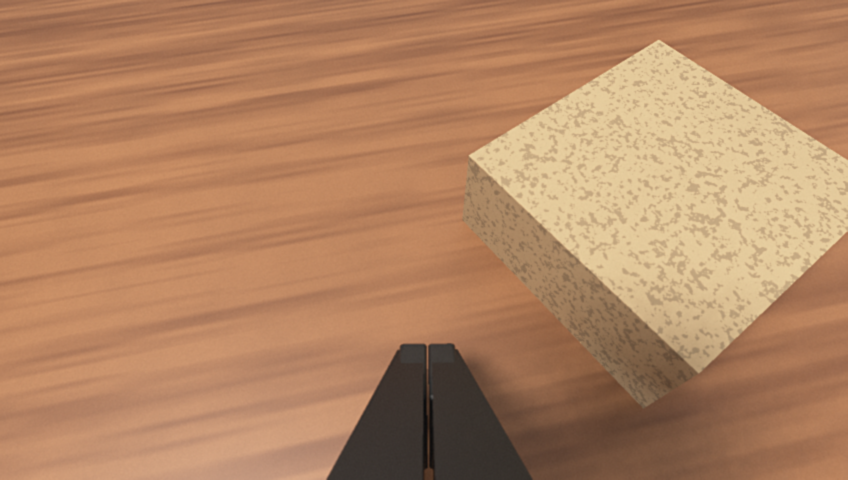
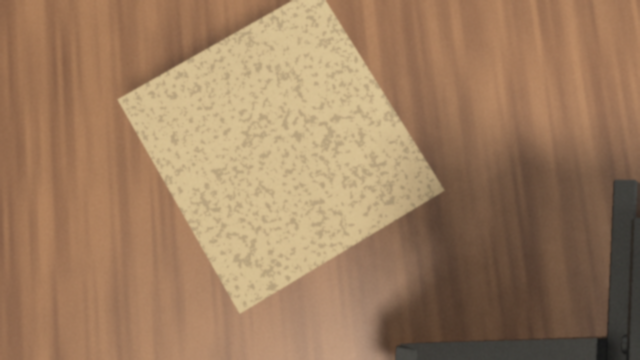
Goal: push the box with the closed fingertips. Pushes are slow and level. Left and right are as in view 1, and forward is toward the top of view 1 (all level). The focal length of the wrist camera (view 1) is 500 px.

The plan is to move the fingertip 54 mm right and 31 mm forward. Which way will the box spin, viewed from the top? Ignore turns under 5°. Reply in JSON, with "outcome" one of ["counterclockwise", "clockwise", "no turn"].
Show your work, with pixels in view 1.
The push goes from (427, 377) to (626, 262).
In view 1, it goes mostly right.
The center of mass is at (651, 206).
The push's line passes below the center of mass.
Pushing right, below the center of mass, turns it counterclockwise.
Answer: {"outcome": "counterclockwise"}

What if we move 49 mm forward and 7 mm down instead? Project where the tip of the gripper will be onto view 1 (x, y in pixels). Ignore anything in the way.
(427, 222)

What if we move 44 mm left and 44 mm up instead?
(162, 301)

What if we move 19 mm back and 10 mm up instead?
(427, 458)

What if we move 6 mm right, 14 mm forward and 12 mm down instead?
(450, 340)

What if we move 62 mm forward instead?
(426, 175)
